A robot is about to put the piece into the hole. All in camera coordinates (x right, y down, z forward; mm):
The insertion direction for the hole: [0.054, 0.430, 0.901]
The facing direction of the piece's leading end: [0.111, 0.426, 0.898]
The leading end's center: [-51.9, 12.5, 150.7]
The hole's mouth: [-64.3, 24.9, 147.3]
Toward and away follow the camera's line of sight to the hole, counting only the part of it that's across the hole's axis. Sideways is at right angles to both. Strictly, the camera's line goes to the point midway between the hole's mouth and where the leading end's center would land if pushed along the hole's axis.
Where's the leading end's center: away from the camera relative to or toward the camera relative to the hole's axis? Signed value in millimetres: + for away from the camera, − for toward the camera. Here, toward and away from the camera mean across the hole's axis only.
-2.8
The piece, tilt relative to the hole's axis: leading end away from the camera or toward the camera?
toward
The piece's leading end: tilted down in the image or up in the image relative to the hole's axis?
up
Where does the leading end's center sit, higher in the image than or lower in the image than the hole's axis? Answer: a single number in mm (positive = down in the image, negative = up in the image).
-17.5
